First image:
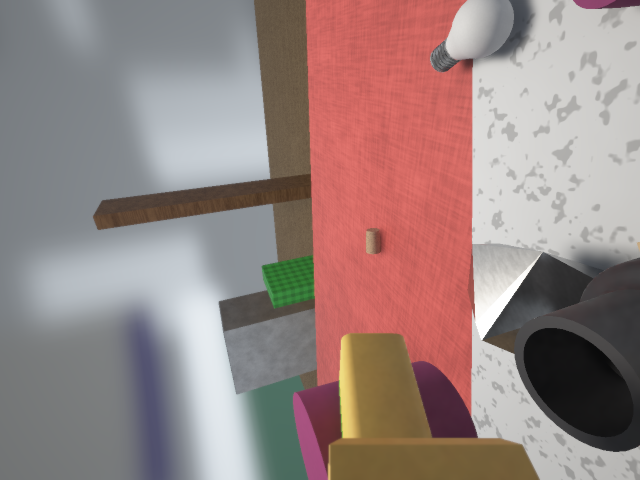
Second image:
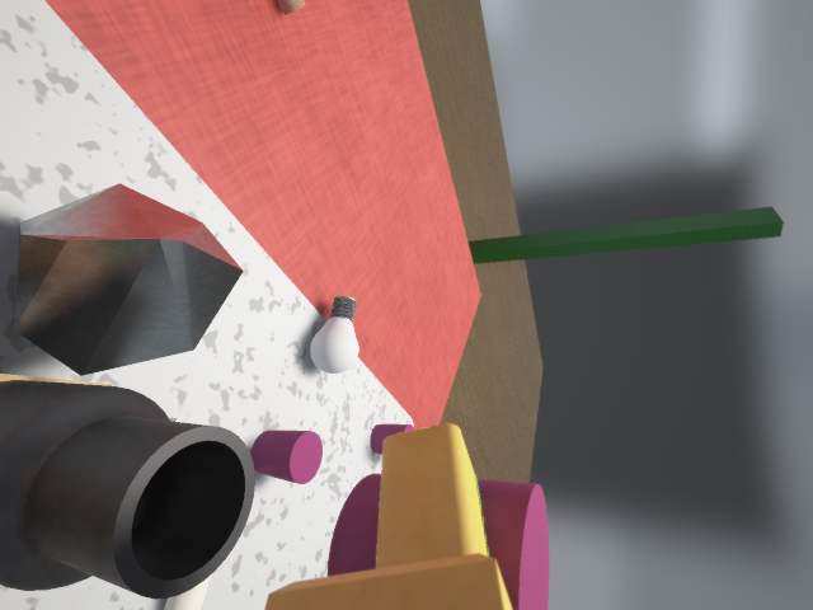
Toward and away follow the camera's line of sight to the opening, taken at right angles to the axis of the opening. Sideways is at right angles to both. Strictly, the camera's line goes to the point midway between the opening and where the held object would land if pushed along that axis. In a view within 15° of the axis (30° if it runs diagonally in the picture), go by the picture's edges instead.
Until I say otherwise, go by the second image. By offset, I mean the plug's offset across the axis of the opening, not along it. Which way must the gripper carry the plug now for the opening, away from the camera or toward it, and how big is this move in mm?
Toward the camera, 4 mm.

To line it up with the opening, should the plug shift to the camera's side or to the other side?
the camera's side

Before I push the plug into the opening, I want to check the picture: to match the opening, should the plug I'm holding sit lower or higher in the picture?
lower
